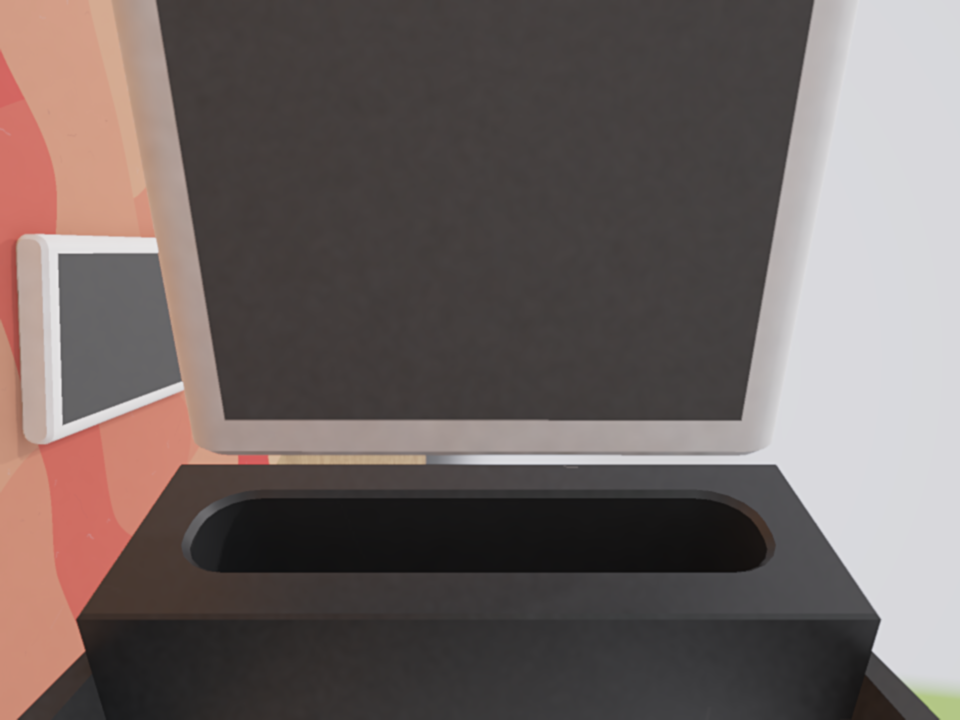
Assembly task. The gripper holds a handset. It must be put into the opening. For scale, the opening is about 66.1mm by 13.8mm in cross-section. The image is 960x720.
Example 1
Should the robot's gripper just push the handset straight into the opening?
Yes. It's lined up and straight, so push it straight in.
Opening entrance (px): (478, 527)
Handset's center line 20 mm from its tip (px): (483, 262)
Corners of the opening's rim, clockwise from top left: (215, 493), (741, 493), (783, 568), (173, 568)
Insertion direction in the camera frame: [0.00, 0.91, 0.42]
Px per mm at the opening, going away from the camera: 5.4
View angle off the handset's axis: 59°
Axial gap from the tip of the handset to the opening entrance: 11.9 mm
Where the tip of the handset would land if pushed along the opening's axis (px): (482, 525)
